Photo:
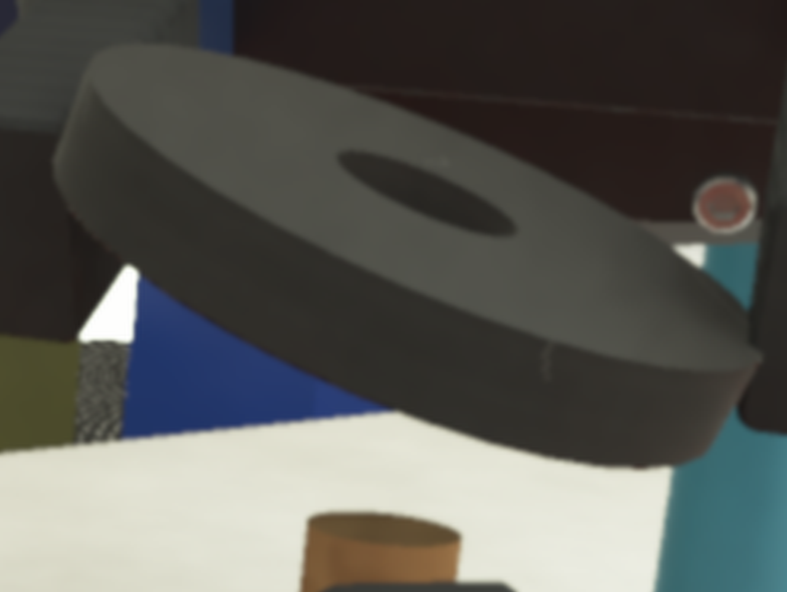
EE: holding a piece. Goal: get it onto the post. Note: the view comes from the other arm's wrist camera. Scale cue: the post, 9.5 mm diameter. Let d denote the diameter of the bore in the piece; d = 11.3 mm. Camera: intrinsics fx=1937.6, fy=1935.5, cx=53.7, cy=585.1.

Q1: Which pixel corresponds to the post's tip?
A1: (384, 528)
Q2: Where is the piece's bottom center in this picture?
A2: (383, 288)
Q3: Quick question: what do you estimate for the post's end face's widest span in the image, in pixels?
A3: 157
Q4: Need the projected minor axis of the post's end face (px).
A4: 33
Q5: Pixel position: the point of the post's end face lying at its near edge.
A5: (382, 545)
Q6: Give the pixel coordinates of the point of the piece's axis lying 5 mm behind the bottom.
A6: (418, 211)
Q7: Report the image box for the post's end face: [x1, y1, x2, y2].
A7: [306, 510, 462, 547]
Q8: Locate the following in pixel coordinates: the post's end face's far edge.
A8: (385, 512)
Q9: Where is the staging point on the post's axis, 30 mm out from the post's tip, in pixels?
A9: (443, 19)
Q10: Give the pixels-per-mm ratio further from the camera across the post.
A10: 3.5
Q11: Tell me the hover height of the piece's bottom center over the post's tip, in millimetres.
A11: 15
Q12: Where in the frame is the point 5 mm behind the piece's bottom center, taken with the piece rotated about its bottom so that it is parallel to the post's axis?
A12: (392, 202)
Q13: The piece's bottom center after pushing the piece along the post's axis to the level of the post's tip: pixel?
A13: (356, 526)
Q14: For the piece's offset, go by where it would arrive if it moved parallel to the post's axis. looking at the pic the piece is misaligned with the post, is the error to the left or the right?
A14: to the left
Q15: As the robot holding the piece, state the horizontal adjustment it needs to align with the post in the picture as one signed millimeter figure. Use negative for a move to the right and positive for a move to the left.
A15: -2 mm
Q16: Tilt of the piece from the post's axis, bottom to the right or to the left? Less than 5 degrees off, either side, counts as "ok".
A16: left
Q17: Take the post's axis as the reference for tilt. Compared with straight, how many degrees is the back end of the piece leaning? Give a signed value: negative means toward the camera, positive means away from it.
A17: -10°
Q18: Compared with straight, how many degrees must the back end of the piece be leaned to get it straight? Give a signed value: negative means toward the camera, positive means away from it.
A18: +10°
